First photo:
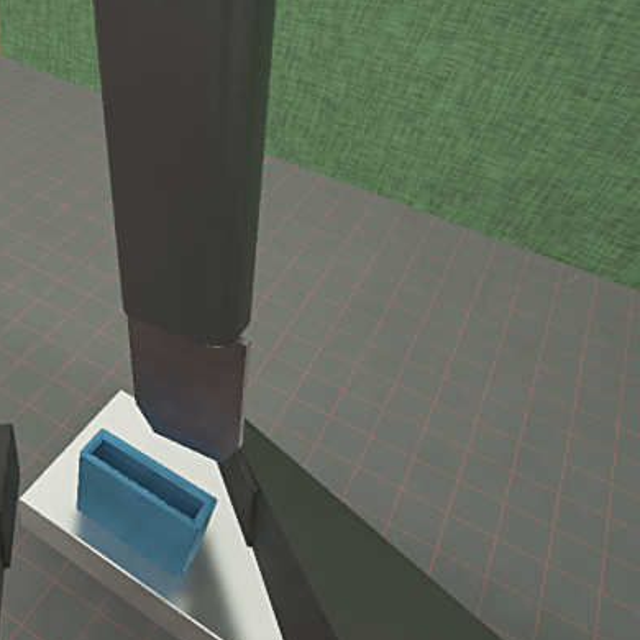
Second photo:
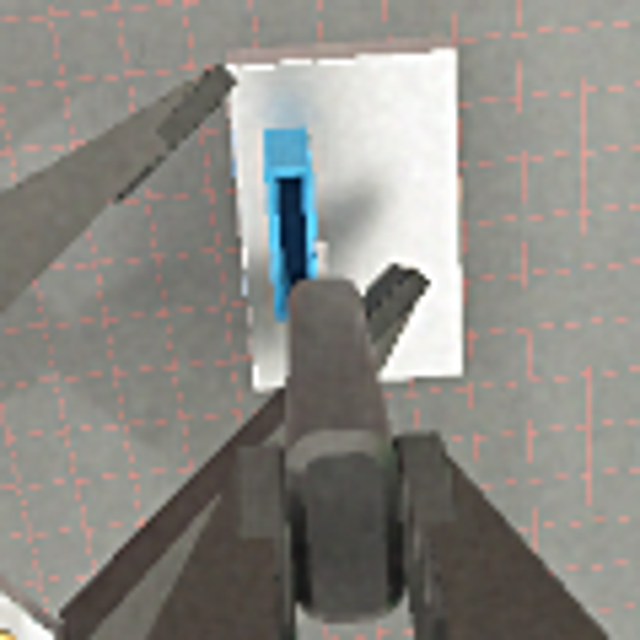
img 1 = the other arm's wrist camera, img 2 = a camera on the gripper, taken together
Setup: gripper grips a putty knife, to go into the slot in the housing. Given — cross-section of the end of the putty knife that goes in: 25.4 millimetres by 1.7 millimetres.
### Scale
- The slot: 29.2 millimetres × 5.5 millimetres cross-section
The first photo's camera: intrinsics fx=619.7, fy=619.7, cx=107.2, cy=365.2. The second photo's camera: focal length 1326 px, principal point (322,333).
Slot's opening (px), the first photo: (147,475)
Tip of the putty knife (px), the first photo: (186,446)
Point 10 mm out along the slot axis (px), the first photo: (152,452)
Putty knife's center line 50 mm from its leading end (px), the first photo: (184,258)
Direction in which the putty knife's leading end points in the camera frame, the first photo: [0.10, 0.72, 0.68]
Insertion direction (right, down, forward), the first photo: [-0.07, 0.66, 0.75]
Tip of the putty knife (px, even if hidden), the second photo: (322,293)
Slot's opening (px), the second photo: (294,245)
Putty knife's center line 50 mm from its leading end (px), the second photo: (329,361)
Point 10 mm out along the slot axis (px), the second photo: (295,263)
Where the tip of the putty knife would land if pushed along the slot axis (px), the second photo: (319,270)
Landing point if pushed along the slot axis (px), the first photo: (178,474)
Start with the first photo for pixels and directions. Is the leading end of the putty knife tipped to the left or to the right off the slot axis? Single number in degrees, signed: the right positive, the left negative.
10
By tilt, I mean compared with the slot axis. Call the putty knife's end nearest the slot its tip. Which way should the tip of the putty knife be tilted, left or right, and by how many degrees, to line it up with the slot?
Left, 10 degrees
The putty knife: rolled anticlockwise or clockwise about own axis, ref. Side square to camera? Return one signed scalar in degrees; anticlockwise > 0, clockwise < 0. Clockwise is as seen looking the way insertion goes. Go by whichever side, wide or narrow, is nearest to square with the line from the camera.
-31
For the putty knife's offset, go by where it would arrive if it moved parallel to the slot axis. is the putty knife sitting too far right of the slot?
yes
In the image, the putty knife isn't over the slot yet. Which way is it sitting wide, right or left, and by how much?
Right, 7 mm
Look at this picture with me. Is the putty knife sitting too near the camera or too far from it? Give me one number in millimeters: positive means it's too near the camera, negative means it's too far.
-3 mm
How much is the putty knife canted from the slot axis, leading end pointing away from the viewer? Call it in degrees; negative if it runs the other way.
-3
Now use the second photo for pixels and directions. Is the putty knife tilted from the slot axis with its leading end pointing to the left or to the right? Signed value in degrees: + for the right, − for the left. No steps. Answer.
1
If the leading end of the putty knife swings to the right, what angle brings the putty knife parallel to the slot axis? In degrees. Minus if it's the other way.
-1
